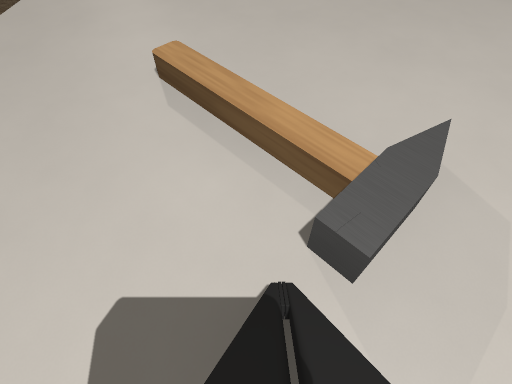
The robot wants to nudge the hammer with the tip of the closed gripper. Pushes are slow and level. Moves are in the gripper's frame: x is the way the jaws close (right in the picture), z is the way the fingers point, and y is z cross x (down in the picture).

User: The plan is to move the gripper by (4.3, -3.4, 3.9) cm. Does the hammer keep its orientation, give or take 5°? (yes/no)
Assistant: yes

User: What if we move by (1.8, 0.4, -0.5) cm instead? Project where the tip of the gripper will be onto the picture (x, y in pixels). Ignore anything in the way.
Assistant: (328, 302)
